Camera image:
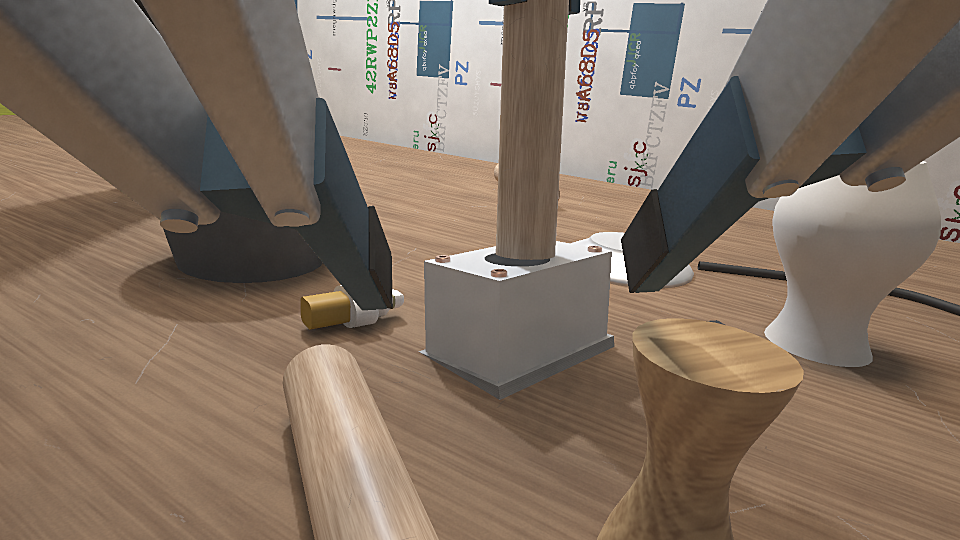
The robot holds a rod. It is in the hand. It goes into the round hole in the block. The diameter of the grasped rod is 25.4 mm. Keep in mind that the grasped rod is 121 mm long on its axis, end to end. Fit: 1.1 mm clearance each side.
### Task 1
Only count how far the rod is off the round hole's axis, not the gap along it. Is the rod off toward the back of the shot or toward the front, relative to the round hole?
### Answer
Toward the back
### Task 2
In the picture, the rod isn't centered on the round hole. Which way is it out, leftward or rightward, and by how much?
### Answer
Rightward, 3.4 mm
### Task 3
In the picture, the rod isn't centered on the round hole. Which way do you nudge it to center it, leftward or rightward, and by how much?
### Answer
Leftward, 3.4 mm
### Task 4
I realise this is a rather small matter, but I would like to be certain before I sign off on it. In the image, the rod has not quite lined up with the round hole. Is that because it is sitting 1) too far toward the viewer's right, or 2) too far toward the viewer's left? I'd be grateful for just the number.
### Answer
1
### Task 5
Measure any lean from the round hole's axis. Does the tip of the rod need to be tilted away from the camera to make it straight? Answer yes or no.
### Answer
yes
